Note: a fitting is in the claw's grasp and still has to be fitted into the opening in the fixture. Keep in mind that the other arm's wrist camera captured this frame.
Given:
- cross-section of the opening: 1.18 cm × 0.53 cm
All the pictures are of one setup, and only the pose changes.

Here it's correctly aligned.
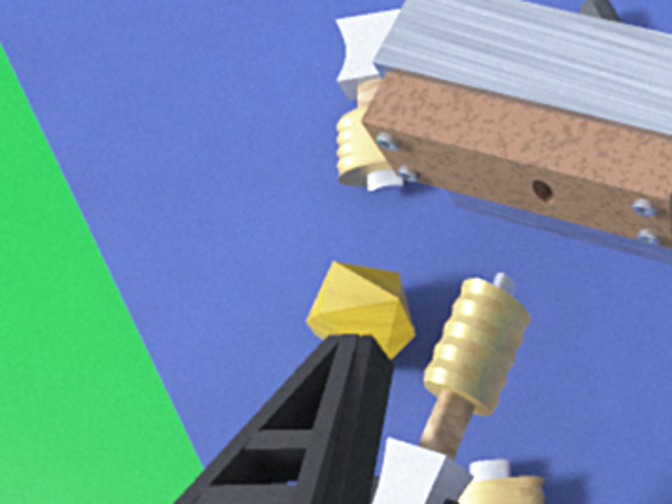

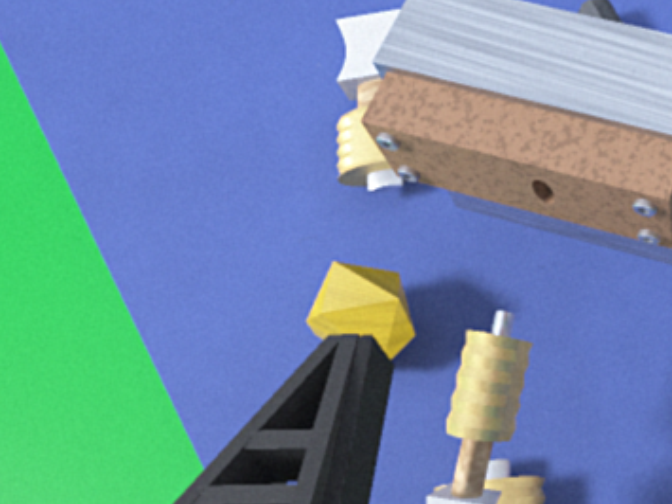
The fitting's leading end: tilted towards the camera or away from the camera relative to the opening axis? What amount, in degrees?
10.7° towards
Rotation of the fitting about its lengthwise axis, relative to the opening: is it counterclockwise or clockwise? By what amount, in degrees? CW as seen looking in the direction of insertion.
7.9° clockwise
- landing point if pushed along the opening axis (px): (548, 207)

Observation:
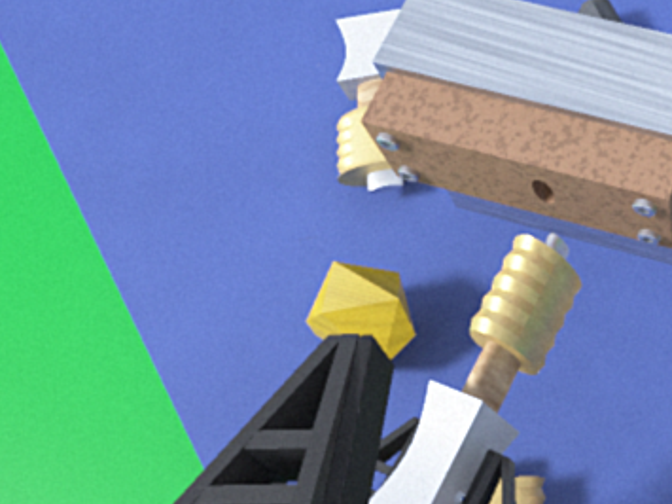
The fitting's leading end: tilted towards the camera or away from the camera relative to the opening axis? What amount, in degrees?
1.8° towards
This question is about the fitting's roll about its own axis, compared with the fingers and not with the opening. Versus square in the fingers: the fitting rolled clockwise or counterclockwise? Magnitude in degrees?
10.5° counterclockwise
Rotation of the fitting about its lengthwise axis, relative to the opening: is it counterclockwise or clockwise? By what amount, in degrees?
7.2° counterclockwise
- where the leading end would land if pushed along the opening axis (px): (577, 198)
